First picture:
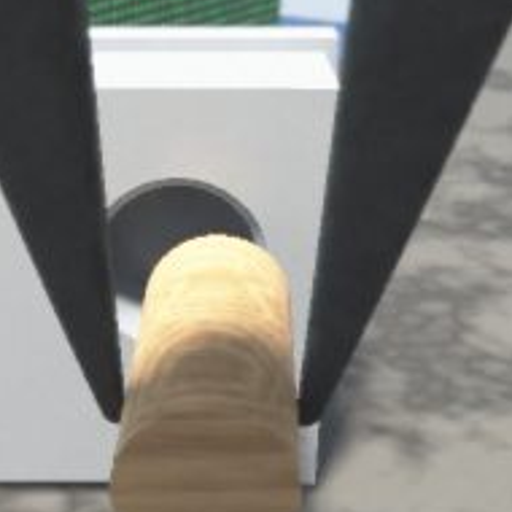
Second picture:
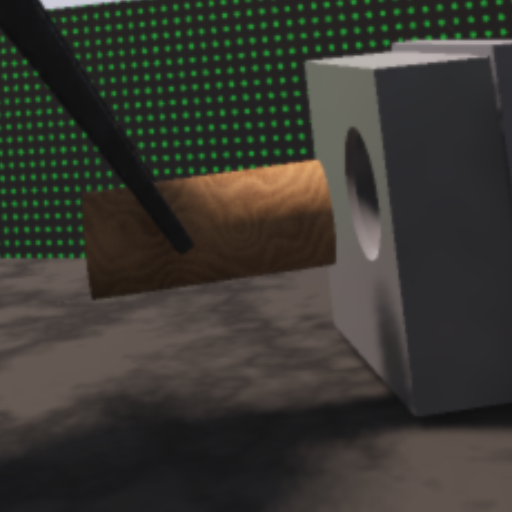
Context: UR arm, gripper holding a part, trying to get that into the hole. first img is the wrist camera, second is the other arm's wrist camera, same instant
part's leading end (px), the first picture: [217, 303]
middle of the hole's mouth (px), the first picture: [177, 266]
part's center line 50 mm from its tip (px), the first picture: [207, 454]
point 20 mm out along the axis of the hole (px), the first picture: [175, 310]
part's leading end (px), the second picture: [324, 211]
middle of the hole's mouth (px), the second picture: [361, 192]
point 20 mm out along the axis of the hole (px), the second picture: [286, 202]
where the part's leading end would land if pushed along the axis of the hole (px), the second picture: [369, 206]
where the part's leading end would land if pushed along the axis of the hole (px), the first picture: [216, 278]
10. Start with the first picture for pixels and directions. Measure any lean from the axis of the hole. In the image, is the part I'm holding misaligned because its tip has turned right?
Yes
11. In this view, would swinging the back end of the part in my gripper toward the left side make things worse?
Yes
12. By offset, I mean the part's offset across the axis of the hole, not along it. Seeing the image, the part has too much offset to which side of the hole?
The right
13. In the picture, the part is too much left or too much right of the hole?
Too much right
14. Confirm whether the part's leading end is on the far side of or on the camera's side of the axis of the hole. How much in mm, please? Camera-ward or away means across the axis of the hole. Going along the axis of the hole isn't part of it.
far side, 2.4 mm
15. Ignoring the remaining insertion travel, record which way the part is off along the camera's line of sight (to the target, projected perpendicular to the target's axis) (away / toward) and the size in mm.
Away, 2.4 mm
